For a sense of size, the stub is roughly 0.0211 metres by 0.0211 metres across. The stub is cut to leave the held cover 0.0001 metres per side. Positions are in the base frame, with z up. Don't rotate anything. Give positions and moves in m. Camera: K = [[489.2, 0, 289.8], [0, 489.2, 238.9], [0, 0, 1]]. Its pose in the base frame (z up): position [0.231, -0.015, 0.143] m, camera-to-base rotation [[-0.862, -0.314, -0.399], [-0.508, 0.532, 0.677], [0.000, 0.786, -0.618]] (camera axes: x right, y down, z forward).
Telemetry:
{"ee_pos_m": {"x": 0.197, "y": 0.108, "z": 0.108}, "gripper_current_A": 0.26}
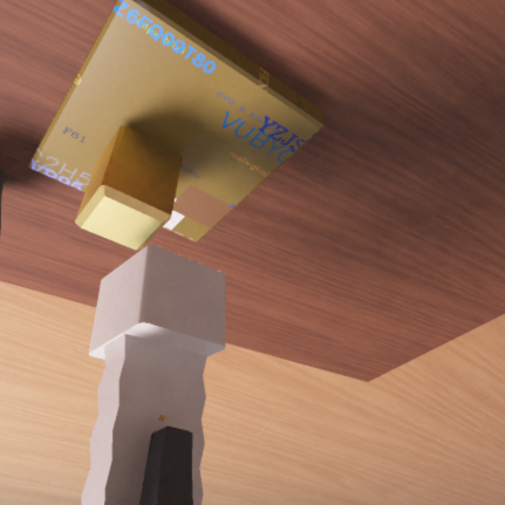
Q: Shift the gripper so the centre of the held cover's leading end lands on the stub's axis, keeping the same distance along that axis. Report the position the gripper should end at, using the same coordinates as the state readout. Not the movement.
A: {"x": 0.213, "y": 0.104, "z": 0.108}
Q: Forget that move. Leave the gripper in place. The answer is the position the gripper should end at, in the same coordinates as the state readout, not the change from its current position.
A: {"x": 0.197, "y": 0.108, "z": 0.108}
